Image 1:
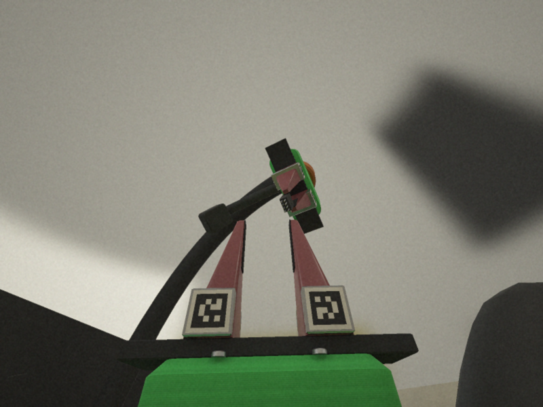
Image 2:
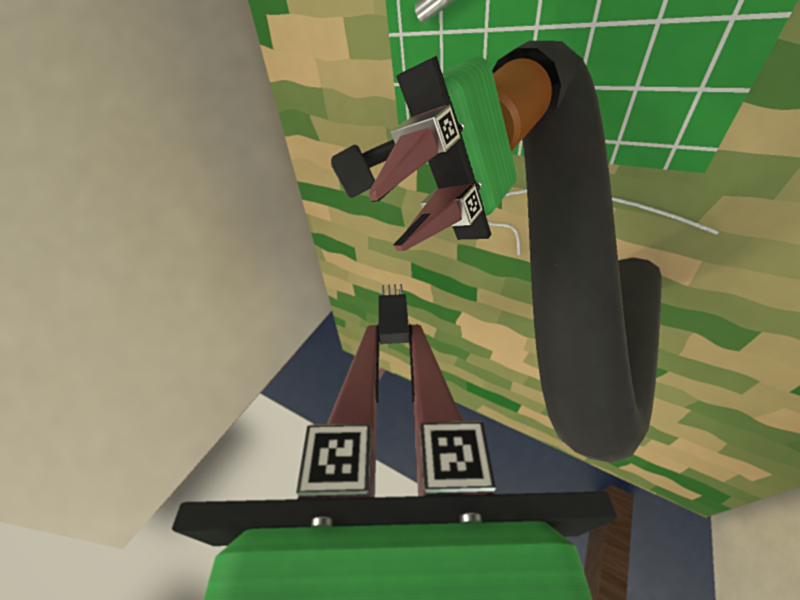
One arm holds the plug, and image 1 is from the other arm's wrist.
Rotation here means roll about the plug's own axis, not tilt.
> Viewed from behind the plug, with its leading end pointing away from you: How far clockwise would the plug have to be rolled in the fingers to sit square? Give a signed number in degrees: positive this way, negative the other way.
2
